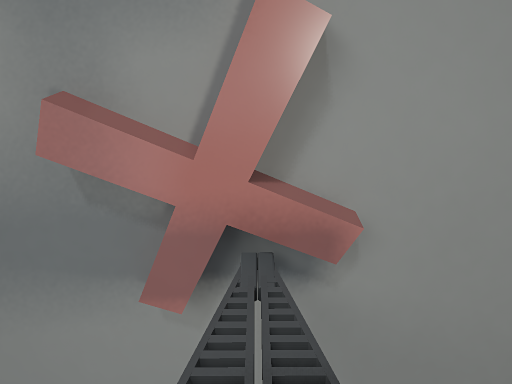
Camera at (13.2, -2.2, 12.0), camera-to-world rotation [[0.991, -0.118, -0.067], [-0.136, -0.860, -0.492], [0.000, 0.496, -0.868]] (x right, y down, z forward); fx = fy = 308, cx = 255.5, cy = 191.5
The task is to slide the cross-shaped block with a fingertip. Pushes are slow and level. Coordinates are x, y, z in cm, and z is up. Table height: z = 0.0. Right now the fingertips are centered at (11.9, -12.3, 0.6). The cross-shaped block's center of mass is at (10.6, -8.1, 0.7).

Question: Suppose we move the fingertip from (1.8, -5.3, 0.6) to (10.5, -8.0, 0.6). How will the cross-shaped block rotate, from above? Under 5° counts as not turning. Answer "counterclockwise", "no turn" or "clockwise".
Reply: clockwise
